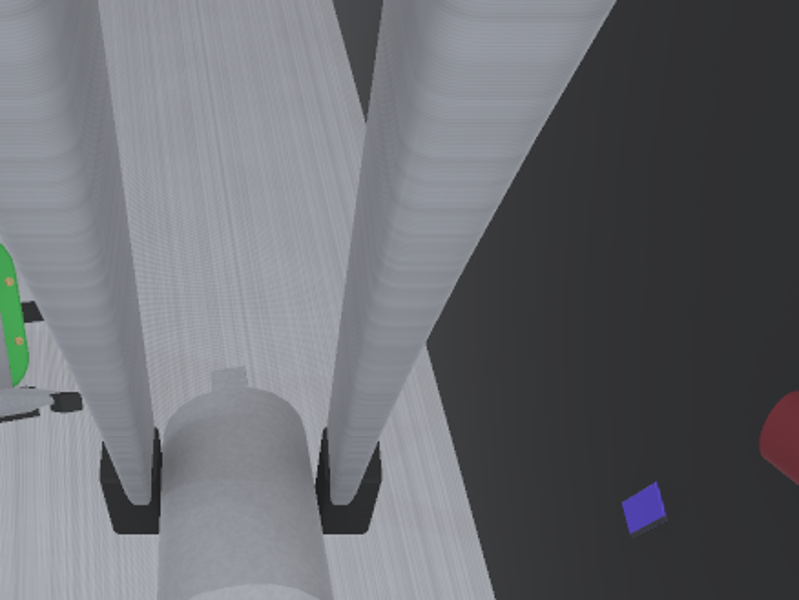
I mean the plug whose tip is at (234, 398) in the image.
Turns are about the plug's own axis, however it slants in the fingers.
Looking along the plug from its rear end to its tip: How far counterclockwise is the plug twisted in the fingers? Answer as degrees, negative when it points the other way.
9
